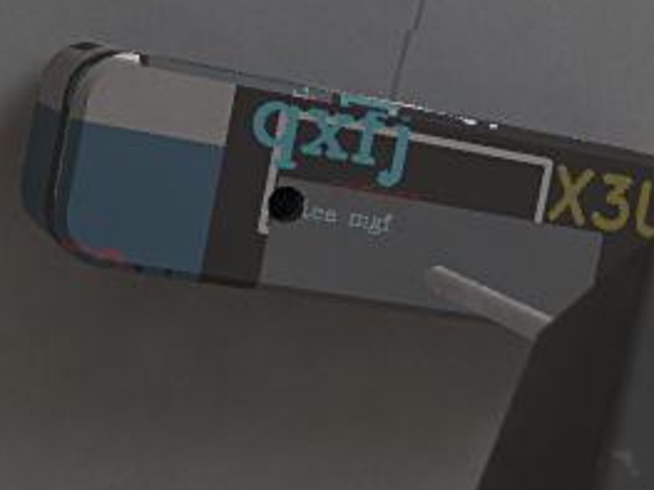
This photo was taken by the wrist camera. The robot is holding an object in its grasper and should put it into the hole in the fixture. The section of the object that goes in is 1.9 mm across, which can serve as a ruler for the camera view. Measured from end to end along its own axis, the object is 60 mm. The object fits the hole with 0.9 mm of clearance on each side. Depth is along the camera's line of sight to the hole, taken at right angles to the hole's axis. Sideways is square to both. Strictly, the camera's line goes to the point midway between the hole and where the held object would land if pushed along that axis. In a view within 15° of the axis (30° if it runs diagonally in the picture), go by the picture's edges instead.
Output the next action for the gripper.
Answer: It's lined up and straight, so push it straight in.

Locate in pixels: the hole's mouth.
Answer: (286, 204)

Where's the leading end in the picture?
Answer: (425, 272)

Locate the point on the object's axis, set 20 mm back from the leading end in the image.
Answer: (516, 316)

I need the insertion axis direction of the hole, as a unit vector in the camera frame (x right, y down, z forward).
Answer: [-0.46, -0.14, 0.88]

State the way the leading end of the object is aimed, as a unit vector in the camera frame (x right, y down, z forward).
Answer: [-0.45, -0.15, 0.88]

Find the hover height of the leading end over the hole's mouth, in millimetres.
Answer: 40.5 mm
